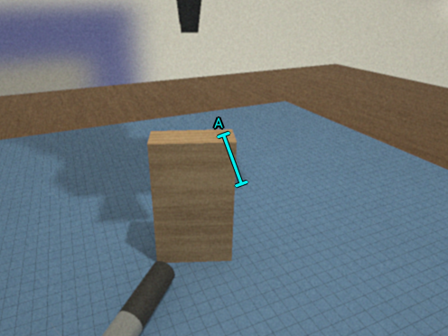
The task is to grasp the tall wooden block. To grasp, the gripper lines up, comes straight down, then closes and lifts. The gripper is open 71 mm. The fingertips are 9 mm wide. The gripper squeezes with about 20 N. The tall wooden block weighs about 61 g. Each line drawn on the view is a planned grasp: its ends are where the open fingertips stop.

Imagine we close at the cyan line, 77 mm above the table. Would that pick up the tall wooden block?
Yes.
